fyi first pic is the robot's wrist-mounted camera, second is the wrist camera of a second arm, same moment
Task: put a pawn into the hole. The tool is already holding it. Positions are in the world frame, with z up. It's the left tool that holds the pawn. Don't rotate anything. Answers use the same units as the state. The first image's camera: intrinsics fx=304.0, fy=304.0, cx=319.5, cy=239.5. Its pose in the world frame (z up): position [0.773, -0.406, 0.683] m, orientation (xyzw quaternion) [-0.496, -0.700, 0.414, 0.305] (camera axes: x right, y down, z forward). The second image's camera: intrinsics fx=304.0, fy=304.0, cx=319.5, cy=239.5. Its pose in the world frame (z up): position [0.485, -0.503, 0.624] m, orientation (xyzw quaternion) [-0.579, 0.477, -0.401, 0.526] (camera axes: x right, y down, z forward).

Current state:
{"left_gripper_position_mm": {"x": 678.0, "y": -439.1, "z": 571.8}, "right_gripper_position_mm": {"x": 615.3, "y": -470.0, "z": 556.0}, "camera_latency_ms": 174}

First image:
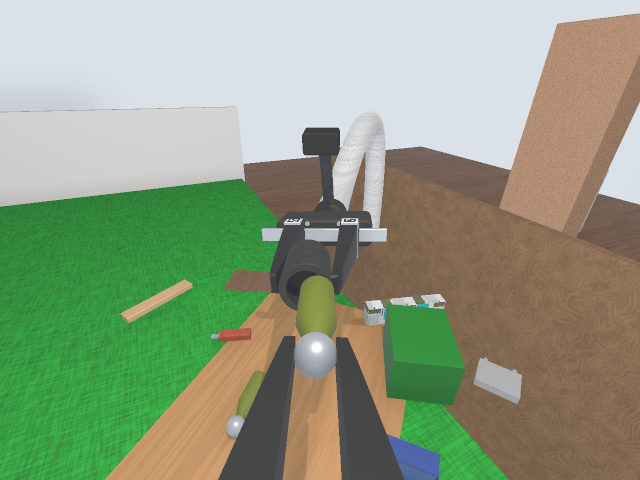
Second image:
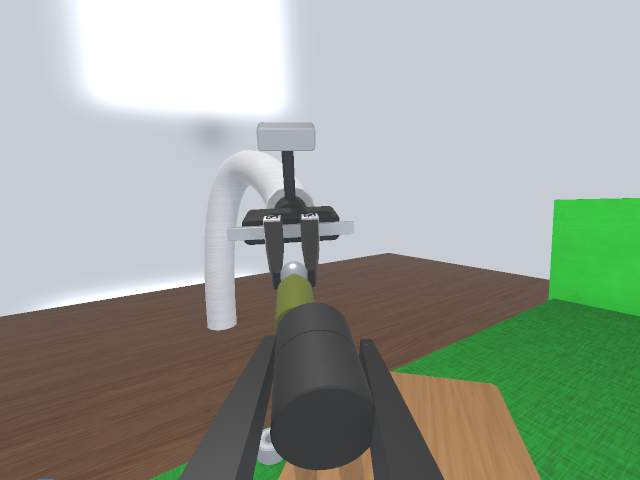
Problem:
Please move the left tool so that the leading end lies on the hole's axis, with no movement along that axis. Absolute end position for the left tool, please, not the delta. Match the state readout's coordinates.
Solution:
{"x": 680.7, "y": -446.3, "z": 570.1}
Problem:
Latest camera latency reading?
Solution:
174 ms
